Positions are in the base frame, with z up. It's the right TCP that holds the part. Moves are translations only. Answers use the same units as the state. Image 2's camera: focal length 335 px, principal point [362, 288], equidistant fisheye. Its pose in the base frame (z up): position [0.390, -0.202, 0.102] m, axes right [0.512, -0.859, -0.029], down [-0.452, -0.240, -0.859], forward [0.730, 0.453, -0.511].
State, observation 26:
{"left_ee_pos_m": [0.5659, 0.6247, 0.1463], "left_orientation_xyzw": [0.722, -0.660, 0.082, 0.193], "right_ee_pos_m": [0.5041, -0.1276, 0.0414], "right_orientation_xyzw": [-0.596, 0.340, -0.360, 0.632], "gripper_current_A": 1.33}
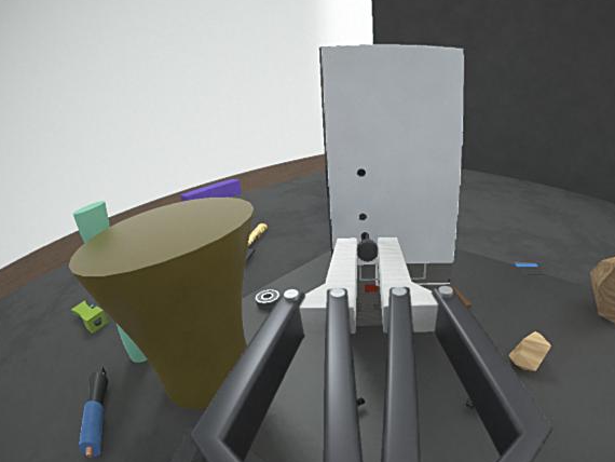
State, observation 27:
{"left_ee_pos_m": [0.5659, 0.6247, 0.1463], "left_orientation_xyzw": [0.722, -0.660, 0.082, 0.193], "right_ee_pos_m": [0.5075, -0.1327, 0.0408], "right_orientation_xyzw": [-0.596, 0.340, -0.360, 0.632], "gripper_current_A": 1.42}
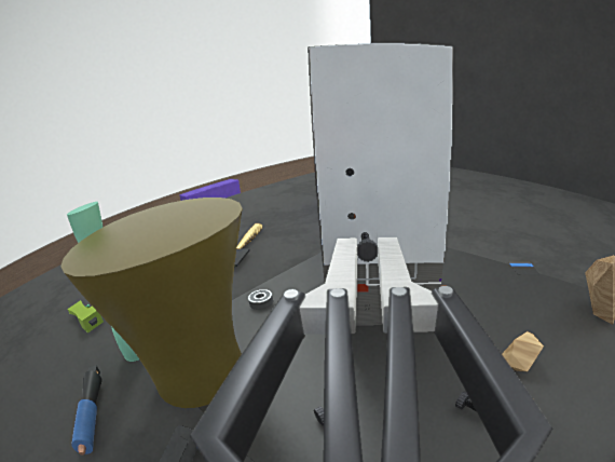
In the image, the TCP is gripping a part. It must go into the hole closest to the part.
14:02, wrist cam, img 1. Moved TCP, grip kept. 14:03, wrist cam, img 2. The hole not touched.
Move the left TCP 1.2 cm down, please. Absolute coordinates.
[0.5659, 0.6247, 0.1343]
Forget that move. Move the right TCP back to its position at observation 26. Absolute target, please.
[0.5041, -0.1276, 0.0414]
